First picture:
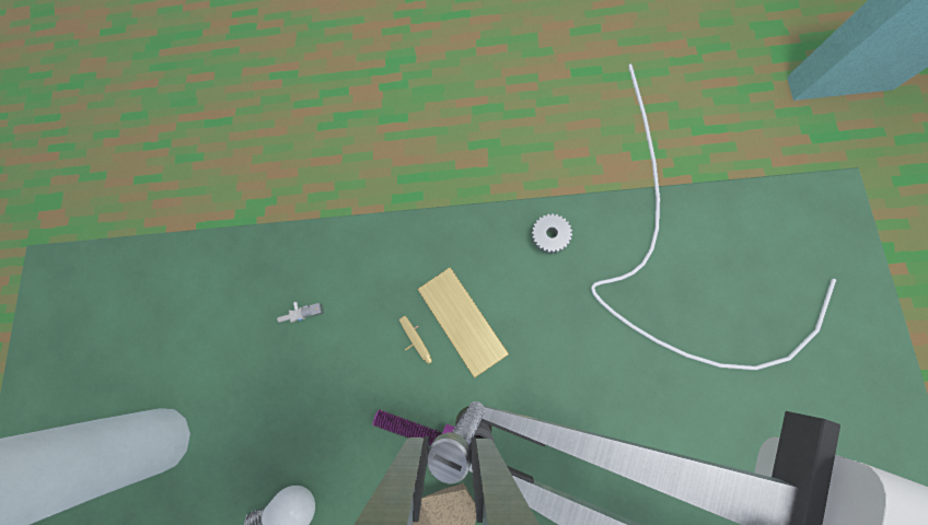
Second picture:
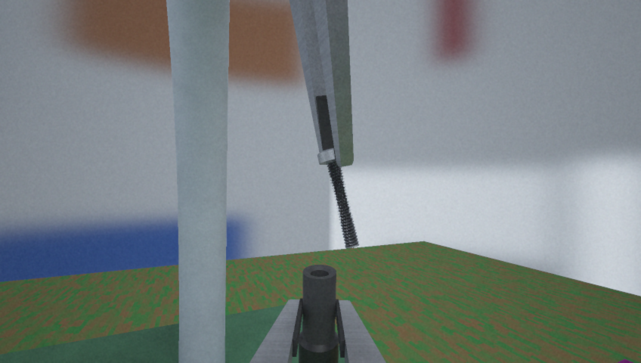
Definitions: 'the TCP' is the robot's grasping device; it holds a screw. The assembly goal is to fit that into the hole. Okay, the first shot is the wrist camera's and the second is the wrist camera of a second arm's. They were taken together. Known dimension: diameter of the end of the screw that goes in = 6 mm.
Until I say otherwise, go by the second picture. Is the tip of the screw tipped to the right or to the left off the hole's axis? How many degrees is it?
Right, 14.0°
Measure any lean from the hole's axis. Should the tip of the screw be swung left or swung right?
It should be swung left.
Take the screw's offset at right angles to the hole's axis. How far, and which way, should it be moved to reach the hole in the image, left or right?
12.4 mm left
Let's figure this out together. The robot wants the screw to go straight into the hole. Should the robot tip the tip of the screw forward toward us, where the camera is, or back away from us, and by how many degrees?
Back away from us, 9.9 degrees.
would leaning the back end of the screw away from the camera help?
no
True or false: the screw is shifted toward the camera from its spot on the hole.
False
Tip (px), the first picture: (476, 409)
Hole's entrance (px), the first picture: (477, 445)
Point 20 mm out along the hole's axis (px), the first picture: (481, 463)
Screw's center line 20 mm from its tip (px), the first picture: (463, 432)
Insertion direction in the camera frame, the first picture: [-0.03, 0.18, 0.98]
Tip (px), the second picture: (352, 246)
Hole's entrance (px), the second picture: (319, 271)
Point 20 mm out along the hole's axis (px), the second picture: (320, 219)
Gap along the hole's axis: 7.9 mm
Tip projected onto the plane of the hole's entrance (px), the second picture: (351, 265)
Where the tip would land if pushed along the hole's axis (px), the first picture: (475, 405)
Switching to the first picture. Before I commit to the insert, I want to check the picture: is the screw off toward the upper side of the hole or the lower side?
It's off toward the upper side in the picture.
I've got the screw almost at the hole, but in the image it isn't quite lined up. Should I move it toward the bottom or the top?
bottom
